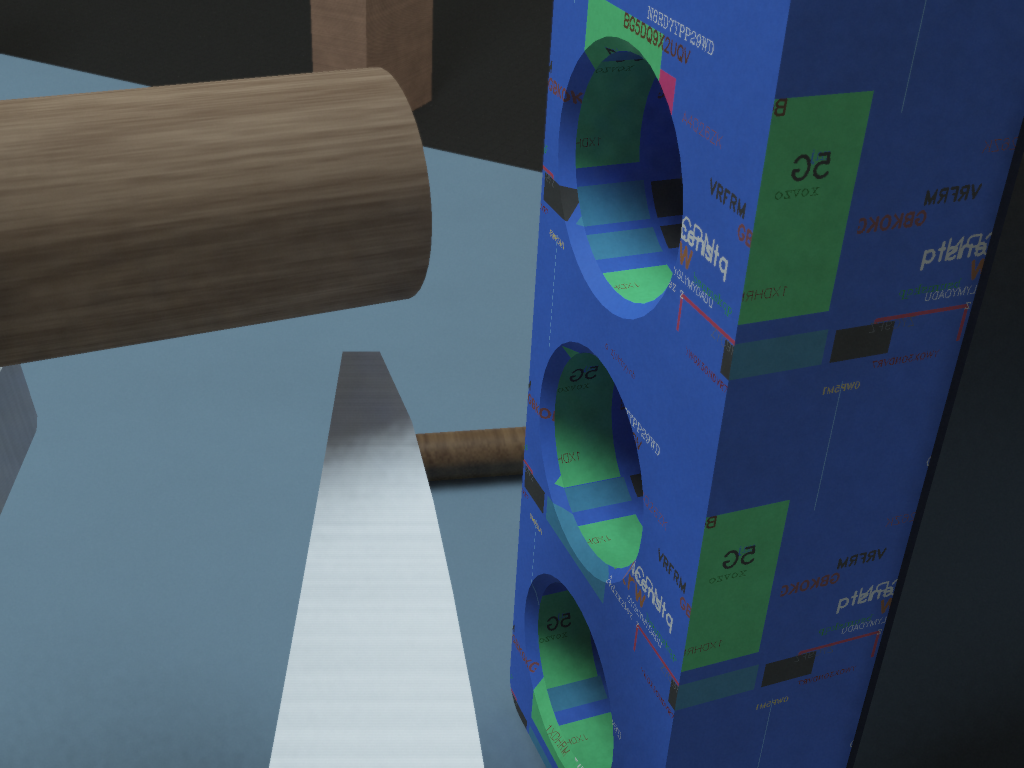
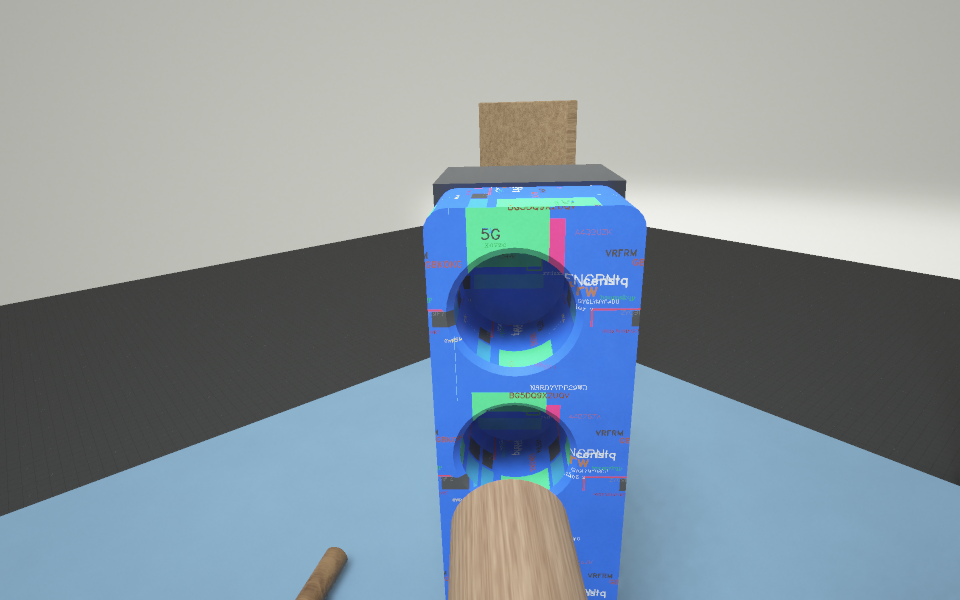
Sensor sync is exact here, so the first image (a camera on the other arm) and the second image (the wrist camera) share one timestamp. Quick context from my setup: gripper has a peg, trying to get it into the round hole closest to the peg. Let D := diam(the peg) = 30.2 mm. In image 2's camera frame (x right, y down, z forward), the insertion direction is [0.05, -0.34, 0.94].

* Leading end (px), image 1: (388, 185)
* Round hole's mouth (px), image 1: (614, 181)
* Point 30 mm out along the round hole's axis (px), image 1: (409, 202)
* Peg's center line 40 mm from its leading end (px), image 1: (71, 225)
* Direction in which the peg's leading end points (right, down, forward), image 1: [0.90, -0.18, 0.39]
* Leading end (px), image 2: (509, 528)
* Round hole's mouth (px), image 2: (515, 457)
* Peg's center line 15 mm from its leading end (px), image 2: (514, 575)
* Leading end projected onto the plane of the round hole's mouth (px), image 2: (509, 452)
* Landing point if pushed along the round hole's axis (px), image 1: (609, 162)

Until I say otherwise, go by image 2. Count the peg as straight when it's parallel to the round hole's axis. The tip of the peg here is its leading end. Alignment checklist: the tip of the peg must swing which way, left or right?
right

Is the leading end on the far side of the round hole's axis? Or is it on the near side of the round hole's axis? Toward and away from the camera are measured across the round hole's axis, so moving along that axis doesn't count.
Near side

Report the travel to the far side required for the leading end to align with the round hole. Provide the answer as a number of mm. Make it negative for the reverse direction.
+2.0

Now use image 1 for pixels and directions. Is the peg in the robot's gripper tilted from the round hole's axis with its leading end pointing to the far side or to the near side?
Far side

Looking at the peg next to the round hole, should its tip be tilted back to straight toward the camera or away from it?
Its tip should be tilted back toward the camera.

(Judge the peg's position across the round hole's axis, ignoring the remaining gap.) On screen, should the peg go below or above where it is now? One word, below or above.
below

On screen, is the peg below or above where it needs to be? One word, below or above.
above
